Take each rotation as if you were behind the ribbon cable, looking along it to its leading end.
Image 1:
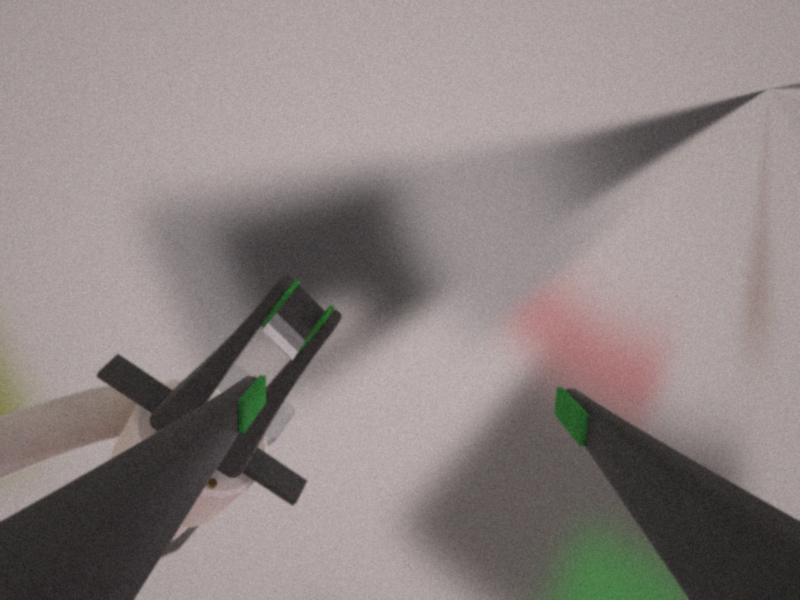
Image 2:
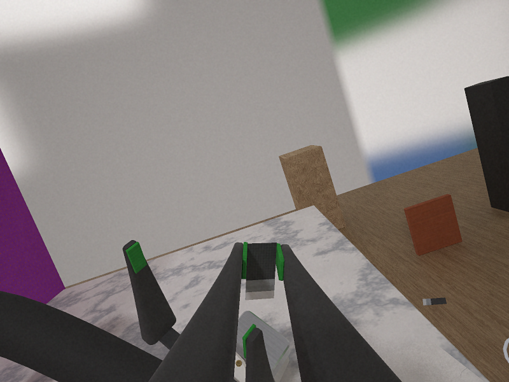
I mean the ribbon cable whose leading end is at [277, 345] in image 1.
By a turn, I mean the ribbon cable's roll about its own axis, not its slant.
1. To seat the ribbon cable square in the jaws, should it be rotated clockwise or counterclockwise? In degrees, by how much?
clockwise, 13°
